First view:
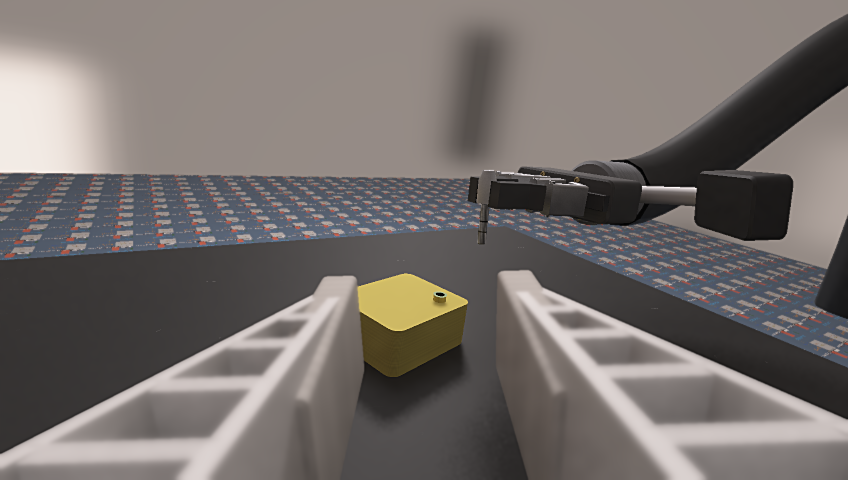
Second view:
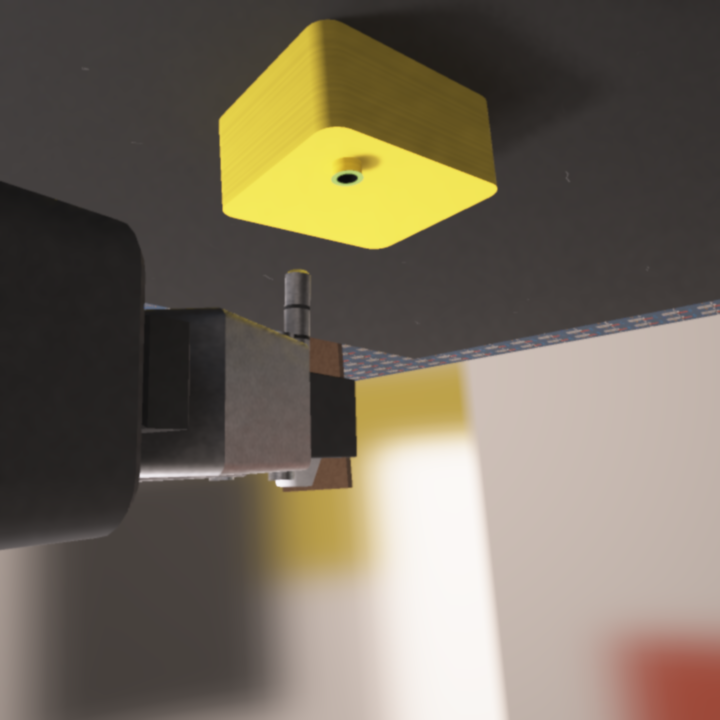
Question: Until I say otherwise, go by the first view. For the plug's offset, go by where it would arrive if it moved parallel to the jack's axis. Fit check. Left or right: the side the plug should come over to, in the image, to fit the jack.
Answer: Left

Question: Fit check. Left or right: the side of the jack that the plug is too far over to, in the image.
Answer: Right

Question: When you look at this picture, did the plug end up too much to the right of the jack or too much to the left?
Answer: right

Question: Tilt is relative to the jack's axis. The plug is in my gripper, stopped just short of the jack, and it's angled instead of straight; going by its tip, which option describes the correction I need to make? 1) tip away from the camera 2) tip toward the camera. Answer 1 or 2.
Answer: 1

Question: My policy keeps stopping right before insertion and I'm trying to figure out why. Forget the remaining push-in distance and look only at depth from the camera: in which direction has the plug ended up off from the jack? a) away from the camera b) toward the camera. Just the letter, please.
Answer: a

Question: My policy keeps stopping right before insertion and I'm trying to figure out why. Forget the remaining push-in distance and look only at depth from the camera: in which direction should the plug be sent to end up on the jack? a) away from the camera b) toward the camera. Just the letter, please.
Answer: b

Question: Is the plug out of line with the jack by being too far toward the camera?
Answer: No

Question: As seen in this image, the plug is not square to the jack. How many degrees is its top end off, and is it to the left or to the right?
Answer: 3 degrees, to the left

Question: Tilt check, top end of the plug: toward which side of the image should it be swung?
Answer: Right
